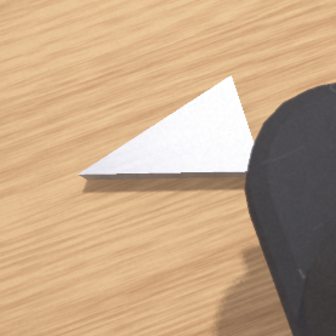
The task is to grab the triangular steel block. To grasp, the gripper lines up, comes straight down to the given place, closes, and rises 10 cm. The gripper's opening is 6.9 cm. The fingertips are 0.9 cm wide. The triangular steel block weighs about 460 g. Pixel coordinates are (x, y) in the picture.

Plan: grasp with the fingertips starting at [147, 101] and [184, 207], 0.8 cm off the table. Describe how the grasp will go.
It's held firmly, and lifts cleanly.
